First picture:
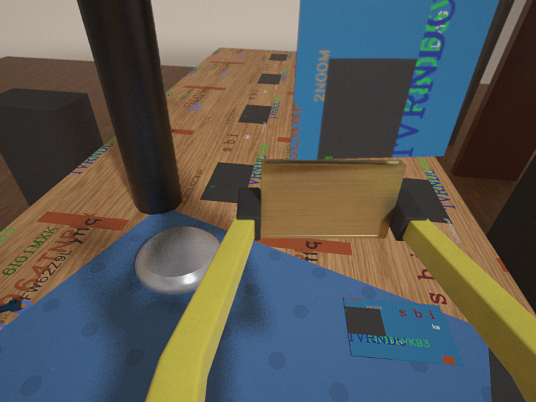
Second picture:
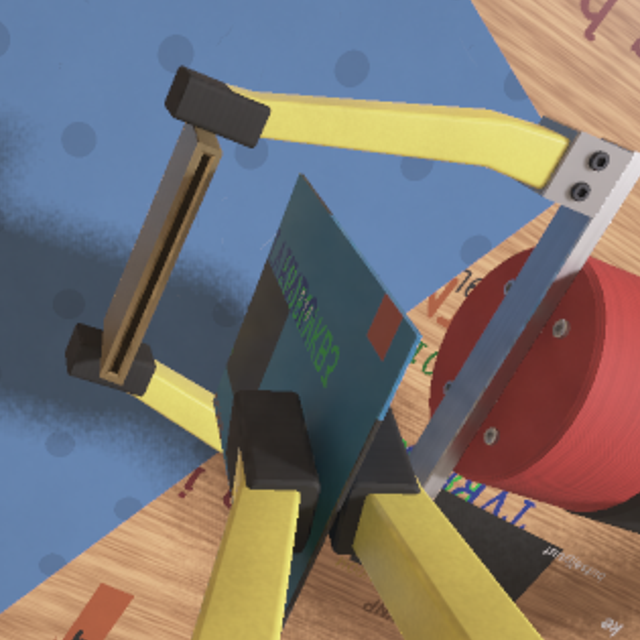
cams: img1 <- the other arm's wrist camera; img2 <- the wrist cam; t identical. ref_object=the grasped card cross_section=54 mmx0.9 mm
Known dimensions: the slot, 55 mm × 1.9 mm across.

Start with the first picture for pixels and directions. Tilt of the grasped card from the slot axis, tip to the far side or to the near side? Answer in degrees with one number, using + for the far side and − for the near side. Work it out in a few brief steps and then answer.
Tip at (367, 158)
30 mm back along its center line: (388, 62)
If it were straight, that would be at (388, 61)
The difference has a component of 0.2 px to the near side
At about 0.49 px/mm, that's 0.2 / 0.49 = 0.4 mm
Its tail end leans asin(0.4 / 30) = 1° that way, so its tip points to the far side
Answer: 1
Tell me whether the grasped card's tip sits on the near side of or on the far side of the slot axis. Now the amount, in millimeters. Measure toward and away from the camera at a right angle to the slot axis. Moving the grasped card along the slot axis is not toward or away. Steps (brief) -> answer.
The first picture: tip at (367, 158), slot at (333, 162)
The second picture: tip at (255, 293), slot at (157, 270)
Let g be the gap along the axis, d the offset away from the first picture's camera, and s the offset to the right in the first picture
s ≈ 12.1 mm
In the first picture it looks 2.7 mm out along the axis: 0.92 g + 0.4 d - 0.02 s = 2.7
In the second picture it looks 6.4 mm out along the axis: 0.32 g - 0.66 d - 0.68 s = 6.4
Solving: g = 10.6 mm, d = -17.0 mm
Answer: 17.0 mm to the near side
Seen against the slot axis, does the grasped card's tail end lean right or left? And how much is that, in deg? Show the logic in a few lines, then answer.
Tip at (367, 158)
30 mm back along its center line: (388, 62)
If it were straight, that would be at (388, 61)
The difference has a component of 0.5 px right
At about 3.65 px/mm, that's 0.5 / 3.65 = 0.1 mm
Its tail end leans asin(0.1 / 30) = 0° that way
Answer: 0°
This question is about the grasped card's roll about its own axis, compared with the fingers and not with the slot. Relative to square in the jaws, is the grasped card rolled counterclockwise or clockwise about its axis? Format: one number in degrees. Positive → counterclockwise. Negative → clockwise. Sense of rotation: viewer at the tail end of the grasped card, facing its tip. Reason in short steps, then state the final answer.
Across its tip, its midline runs from (293, 160) to (439, 156)
Square in the fingers, that would run from (299, 168) to (427, 148)
So it's rolled about 14° clockwise
Answer: -14
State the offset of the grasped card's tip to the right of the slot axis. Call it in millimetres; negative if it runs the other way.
12.1
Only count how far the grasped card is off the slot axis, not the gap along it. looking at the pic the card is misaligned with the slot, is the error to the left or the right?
to the right
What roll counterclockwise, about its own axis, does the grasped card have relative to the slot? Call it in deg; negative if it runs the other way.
5
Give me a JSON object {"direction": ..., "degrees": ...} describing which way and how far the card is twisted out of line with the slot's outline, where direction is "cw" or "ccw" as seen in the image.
{"direction": "ccw", "degrees": 5}
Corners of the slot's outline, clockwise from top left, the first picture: (267, 160), (397, 161), (399, 163), (267, 162)
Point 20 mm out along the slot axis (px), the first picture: (340, 113)
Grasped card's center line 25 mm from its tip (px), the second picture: (271, 338)
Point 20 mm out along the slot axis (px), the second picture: (160, 301)
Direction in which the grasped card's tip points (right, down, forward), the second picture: [-0.01, -0.45, 0.89]
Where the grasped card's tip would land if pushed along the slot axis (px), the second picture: (250, 277)
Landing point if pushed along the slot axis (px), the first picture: (362, 185)
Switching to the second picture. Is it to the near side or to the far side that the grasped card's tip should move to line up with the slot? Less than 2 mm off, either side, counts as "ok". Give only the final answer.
Near side
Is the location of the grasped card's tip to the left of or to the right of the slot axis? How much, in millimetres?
20.0 mm right
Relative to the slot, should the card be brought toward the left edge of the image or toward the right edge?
It should be brought toward the left edge.
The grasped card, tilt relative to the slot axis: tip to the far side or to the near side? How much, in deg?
0°
